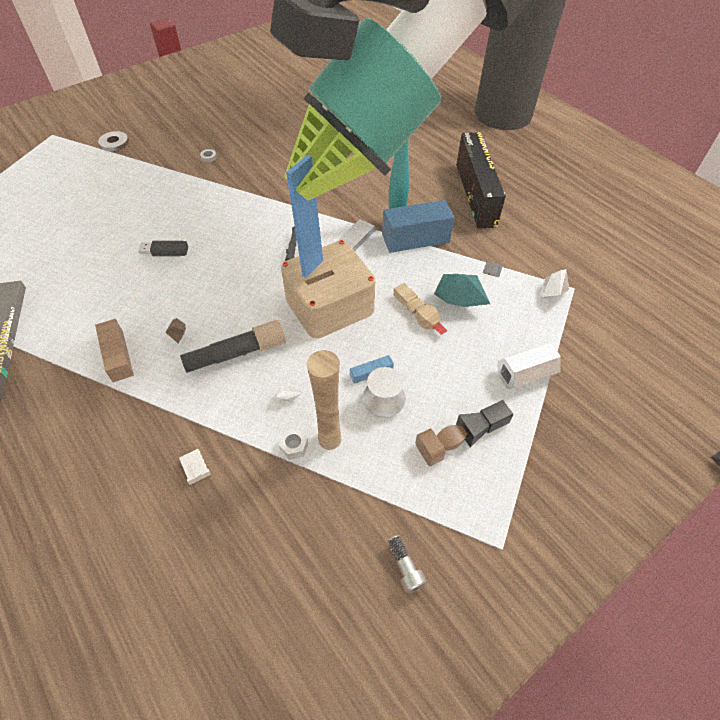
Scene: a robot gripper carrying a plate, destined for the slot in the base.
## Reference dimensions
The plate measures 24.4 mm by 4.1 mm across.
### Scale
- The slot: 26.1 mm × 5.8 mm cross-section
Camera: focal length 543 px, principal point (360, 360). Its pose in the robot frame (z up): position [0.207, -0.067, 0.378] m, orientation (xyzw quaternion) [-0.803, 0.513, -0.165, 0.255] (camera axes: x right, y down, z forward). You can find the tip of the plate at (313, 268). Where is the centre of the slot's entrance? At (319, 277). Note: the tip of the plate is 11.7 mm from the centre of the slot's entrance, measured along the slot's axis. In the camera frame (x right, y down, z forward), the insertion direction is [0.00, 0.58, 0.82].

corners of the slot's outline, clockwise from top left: (304, 280), (331, 269), (334, 273), (307, 285)
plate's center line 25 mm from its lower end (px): (309, 245)
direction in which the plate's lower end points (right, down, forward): [0.03, 0.61, 0.79]
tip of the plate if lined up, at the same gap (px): (319, 267)

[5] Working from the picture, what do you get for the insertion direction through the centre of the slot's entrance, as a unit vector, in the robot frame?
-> [0.00, 0.00, -1.00]

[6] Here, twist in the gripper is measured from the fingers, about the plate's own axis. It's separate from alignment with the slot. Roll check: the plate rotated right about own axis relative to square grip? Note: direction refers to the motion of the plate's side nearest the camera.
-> yes

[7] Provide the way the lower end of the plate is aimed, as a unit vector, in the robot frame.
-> [-0.02, -0.05, -1.00]

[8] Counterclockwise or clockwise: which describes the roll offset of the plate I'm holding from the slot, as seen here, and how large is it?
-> Counterclockwise, 28°.

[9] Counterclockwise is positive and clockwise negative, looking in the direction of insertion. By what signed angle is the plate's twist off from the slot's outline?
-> +28°

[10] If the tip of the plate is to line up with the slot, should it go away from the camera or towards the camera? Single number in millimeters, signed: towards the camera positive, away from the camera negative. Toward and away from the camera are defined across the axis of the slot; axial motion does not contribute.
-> -1

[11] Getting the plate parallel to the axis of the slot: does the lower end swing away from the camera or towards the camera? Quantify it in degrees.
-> 2° away

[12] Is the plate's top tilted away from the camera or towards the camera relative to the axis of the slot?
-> away

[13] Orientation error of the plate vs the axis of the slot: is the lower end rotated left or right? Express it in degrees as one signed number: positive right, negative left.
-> +2

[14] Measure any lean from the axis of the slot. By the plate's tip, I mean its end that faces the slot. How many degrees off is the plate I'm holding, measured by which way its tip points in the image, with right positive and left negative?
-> 2°

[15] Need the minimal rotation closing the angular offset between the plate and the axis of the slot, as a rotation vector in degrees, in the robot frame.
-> [3, -1, 0]
